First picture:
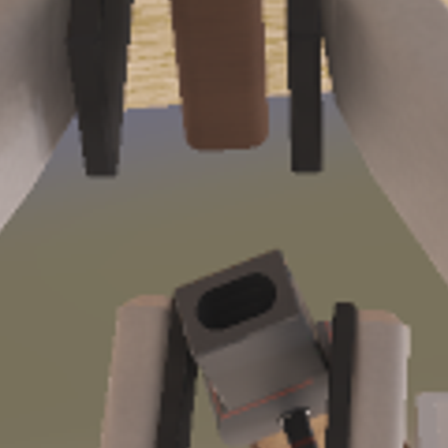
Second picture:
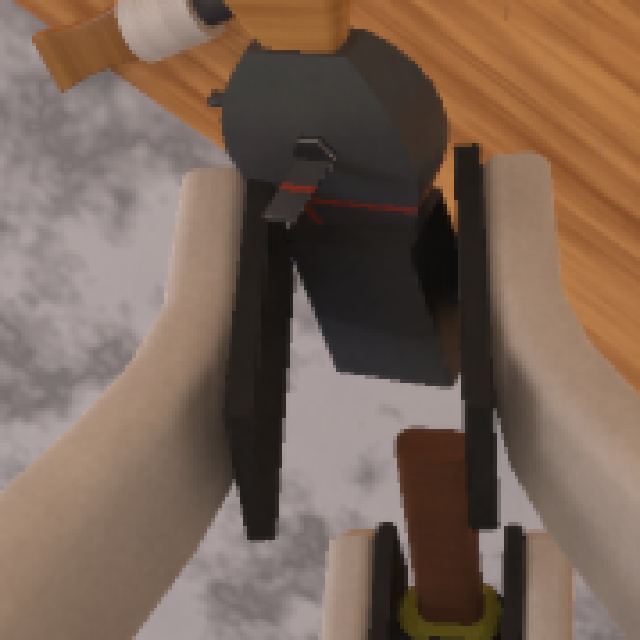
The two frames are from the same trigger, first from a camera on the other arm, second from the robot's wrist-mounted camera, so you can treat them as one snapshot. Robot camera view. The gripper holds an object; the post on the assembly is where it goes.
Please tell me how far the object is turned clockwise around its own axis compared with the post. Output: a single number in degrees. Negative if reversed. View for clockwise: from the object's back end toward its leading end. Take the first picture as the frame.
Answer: 14
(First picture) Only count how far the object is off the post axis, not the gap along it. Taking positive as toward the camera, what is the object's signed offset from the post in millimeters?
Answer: +6.1 mm
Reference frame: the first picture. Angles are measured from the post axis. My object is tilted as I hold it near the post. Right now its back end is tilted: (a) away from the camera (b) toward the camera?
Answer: a
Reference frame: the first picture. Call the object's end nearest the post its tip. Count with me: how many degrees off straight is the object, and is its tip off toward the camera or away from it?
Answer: 4 degrees, toward the camera.
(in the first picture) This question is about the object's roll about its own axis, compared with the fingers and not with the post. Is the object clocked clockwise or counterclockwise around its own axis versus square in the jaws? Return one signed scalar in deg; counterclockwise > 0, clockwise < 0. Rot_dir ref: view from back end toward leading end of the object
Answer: -23
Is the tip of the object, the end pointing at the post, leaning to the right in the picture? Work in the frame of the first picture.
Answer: No
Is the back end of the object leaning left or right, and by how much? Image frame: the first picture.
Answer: Right, 10°
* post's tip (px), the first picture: (226, 131)
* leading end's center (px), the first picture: (236, 301)
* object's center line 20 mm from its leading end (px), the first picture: (272, 365)
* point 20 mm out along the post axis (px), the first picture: (234, 232)
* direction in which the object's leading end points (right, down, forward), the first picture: [-0.16, -0.56, -0.81]
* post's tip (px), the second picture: (432, 444)
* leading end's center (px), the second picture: (409, 350)
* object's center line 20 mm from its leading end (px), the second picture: (355, 188)
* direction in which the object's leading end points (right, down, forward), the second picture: [0.21, 0.71, 0.67]
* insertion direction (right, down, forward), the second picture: [0.05, 0.66, 0.75]
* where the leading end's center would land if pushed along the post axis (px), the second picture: (427, 493)
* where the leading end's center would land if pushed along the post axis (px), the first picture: (227, 188)
